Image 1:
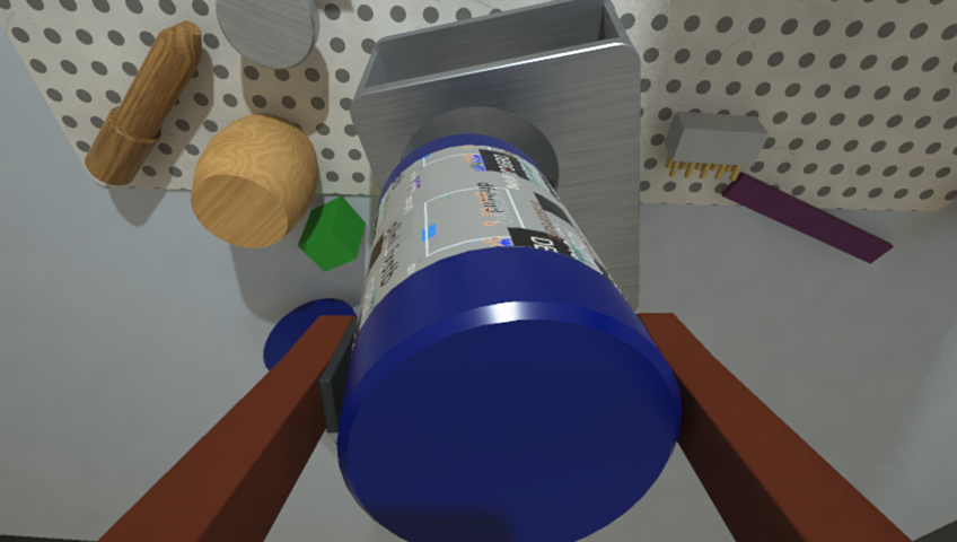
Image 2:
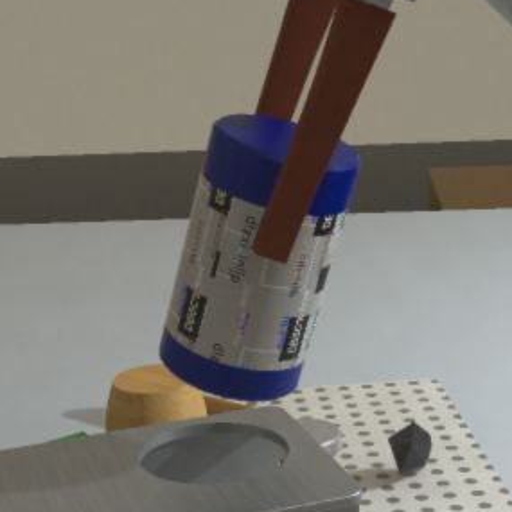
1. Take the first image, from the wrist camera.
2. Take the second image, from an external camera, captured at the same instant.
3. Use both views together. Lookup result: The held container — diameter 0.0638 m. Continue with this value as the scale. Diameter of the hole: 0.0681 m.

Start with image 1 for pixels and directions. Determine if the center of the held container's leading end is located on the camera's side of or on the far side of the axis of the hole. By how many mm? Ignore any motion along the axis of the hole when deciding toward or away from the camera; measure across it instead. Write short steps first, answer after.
Image 1: leading end at [466, 220], hole at [479, 181]
Image 2: leading end at [227, 368], hole at [213, 451]
Let g be the gap along the axis, d the offset away from image 1's camera, and s the offset to the right in image 1
s ≈ -4.4 mm
In image 1 it looks 14.2 mm out along the axis: 0.57 g + 0.82 d + 0.01 s = 14.2
In image 2 it looks 36.3 mm out along the axis: 0.92 g - 0.01 d - 0.4 s = 36.3
Solving: g = 37.4 mm, d = -8.7 mm
=> 8.7 mm to the camera's side
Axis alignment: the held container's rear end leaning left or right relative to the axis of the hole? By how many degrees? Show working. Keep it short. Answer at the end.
Leading end at [466, 220]
50 mm back along its center line: [480, 290]
If it were straight, that would be at [461, 327]
The difference has a component of 18.3 px right
At about 3.48 px/mm, that's 18.3 / 3.48 = 5.3 mm
Its rear end leans asin(5.3 / 50) = 6° that way, so its leading end points left
=> 6° right
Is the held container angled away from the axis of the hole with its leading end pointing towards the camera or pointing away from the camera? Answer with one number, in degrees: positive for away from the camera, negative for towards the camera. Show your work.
Leading end at [466, 220]
50 mm back along its center line: [480, 290]
If it were straight, that would be at [461, 327]
The difference has a component of 31.4 px towards the camera
At about 2.32 px/mm, that's 31.4 / 2.32 = 13.5 mm
Its rear end leans asin(13.5 / 50) = 16° that way, so its leading end points away from the camera
=> 16
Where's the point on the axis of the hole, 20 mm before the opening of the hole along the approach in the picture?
[478, 209]
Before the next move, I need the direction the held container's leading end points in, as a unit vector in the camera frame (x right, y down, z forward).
[-0.10, -0.48, 0.87]
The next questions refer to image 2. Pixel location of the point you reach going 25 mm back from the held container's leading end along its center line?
[240, 318]
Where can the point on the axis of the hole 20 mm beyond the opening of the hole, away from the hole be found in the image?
[211, 410]
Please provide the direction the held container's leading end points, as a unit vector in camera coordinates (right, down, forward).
[-0.24, 0.90, 0.35]
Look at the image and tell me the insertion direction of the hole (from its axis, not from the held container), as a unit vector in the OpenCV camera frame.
[0.04, 0.96, 0.29]
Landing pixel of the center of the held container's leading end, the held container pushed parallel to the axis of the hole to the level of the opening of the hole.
[231, 446]
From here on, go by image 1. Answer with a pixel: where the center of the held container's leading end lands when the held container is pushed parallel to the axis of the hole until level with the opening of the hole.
[469, 163]
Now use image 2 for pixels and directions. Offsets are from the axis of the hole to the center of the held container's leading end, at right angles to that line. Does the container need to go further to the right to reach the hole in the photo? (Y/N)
N
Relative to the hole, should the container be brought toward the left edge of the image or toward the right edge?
It should be brought toward the left edge.
